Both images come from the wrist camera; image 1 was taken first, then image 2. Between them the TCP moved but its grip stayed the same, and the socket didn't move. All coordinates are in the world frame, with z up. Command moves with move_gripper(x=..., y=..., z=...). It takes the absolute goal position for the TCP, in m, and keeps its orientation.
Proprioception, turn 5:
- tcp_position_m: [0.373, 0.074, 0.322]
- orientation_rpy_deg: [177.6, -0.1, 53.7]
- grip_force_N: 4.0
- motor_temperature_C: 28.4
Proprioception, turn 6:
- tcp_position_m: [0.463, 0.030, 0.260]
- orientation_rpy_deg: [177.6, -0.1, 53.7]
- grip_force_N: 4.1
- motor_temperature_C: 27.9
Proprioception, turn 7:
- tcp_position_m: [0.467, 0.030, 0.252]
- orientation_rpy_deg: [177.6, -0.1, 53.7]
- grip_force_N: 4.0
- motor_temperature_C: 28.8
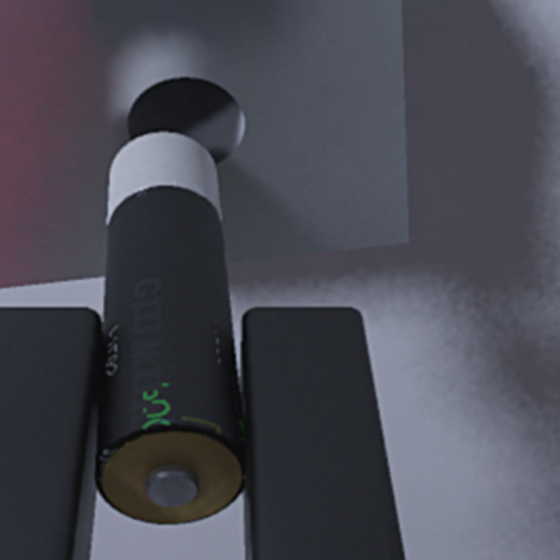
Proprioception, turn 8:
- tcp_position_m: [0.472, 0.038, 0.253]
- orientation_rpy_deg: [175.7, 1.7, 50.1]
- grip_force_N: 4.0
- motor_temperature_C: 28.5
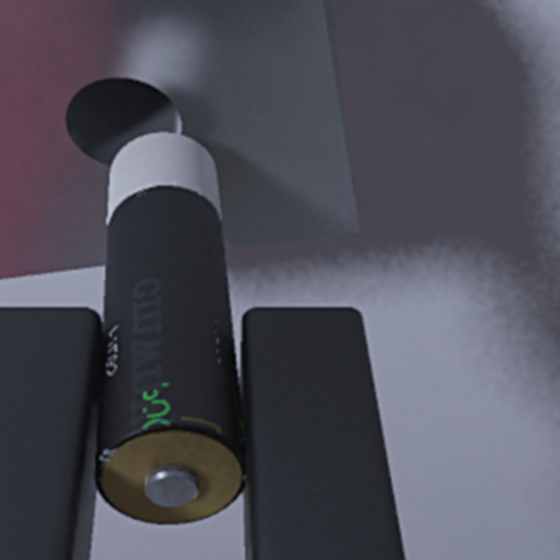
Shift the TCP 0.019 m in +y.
move_gripper(x=0.472, y=0.057, z=0.253)
